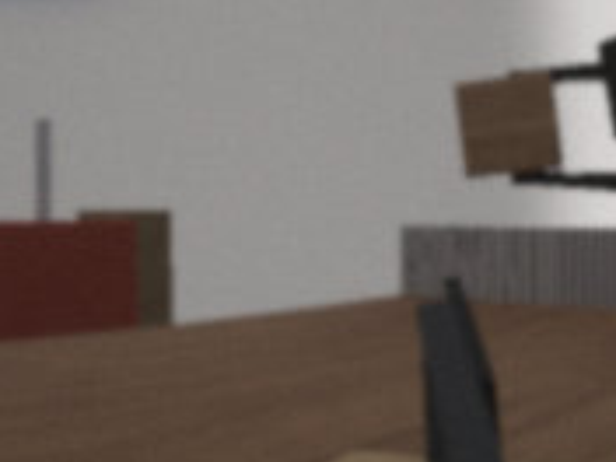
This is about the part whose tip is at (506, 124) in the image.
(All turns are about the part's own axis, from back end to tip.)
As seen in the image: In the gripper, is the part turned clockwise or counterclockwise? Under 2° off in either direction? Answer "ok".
counterclockwise
